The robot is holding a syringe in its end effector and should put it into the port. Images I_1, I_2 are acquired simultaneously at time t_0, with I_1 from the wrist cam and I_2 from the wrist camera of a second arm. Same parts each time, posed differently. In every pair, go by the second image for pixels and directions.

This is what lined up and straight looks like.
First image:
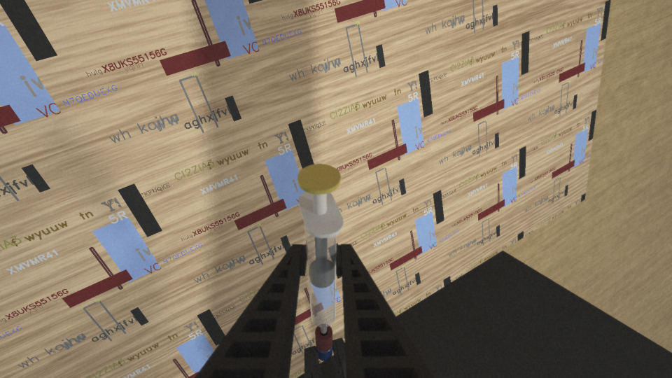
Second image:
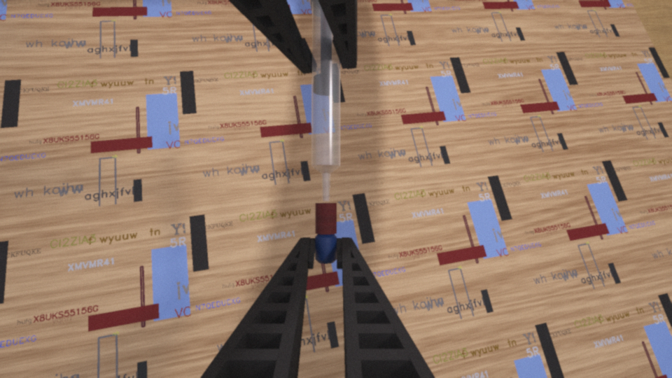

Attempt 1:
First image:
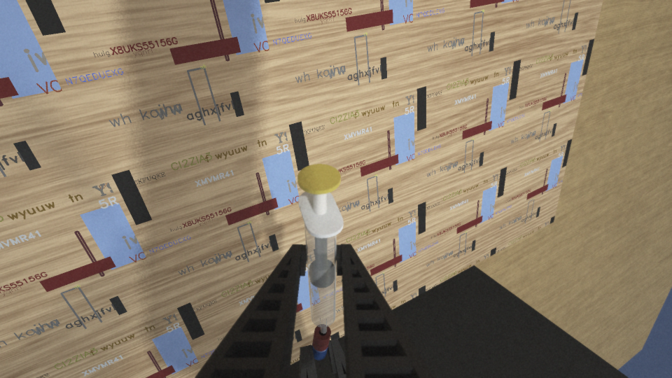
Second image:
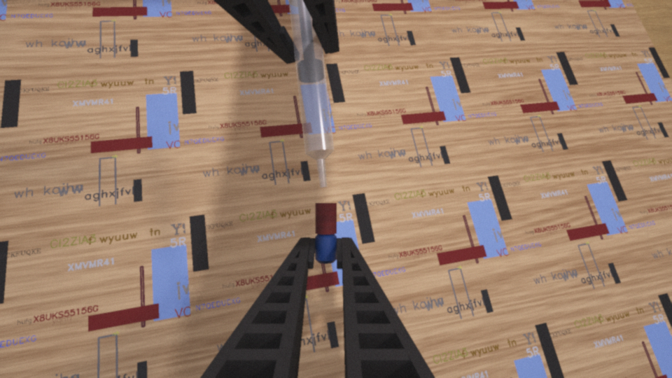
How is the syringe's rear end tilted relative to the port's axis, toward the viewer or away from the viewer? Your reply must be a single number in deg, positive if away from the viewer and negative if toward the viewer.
2

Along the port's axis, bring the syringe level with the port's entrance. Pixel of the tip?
(323, 203)

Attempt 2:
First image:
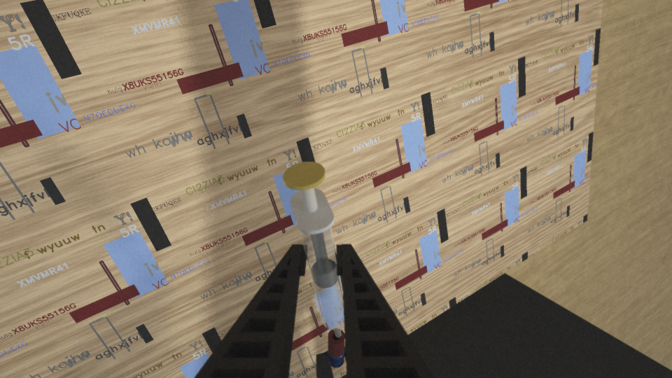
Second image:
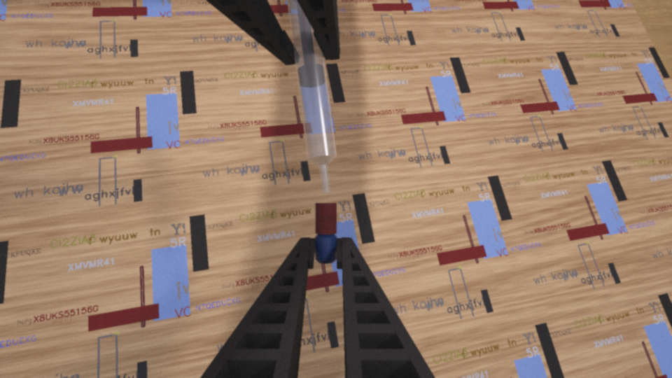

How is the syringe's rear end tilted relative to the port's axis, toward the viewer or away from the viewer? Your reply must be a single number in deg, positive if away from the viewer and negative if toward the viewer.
0

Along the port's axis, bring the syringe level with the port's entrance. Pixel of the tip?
(326, 203)

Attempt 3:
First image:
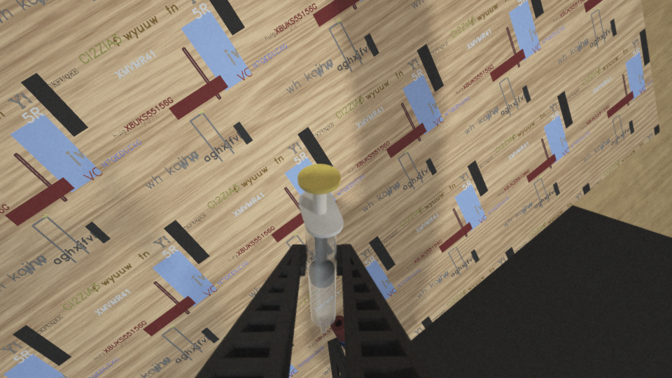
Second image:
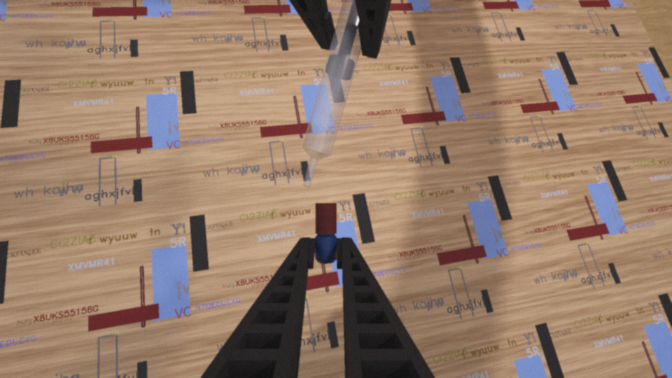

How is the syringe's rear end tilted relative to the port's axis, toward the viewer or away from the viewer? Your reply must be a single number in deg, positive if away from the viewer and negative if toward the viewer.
-6

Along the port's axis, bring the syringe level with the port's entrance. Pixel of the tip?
(306, 203)

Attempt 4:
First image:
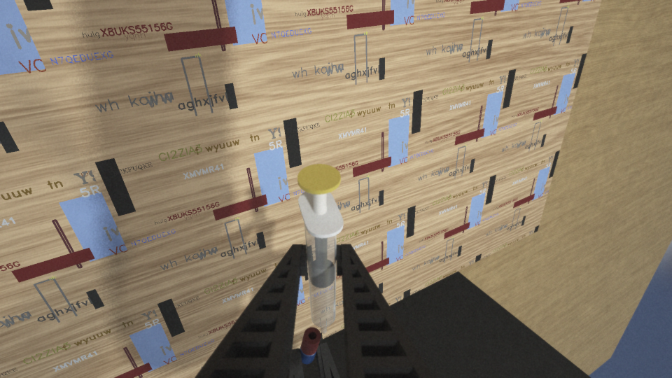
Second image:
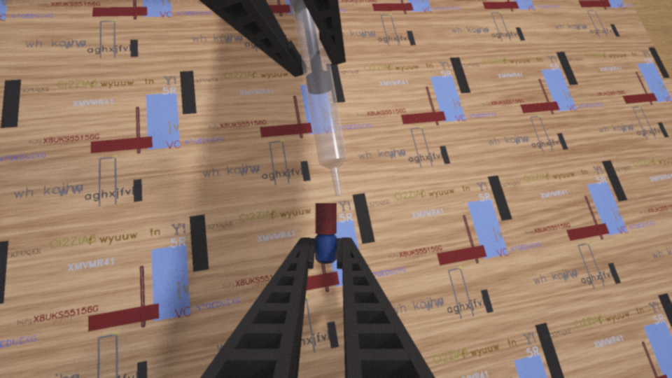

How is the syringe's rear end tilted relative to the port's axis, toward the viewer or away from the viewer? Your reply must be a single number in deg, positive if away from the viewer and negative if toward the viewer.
3

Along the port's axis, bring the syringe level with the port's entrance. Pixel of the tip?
(339, 203)

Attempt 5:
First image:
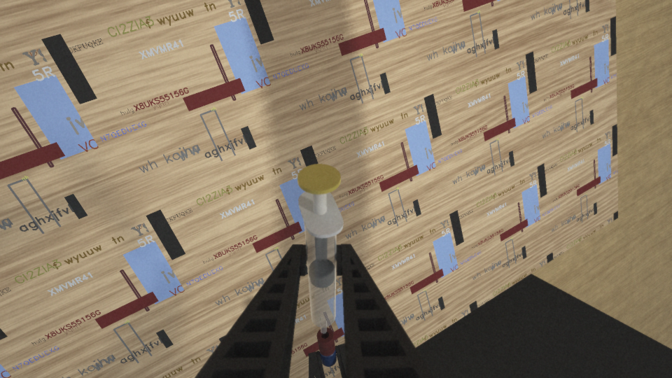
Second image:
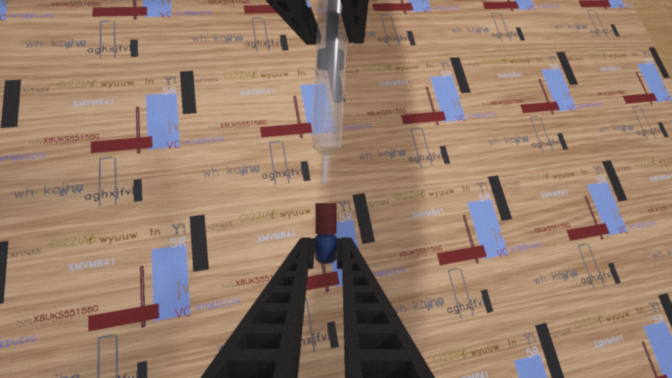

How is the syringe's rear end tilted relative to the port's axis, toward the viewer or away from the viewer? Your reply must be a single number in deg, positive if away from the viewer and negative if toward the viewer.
-7

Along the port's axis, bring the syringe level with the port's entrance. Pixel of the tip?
(324, 203)
